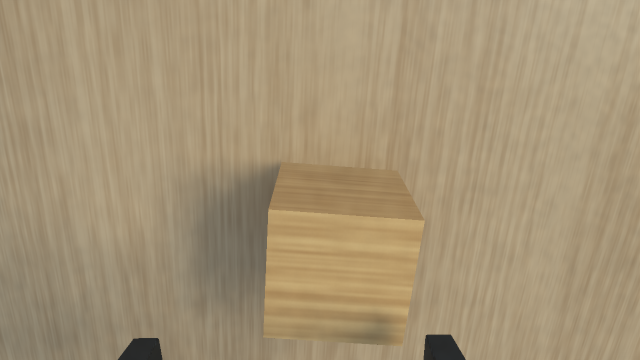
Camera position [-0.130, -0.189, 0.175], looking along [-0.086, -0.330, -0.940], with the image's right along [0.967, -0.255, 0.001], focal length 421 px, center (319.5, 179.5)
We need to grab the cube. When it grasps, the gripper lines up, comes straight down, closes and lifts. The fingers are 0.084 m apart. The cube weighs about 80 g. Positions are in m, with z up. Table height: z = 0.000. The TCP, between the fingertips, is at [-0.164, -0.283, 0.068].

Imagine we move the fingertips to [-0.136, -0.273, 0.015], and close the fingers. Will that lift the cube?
Yes

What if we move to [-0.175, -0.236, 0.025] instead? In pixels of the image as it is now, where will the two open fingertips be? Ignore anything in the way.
[128, 187] and [348, 184]

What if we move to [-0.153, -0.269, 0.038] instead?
[203, 263] and [428, 260]
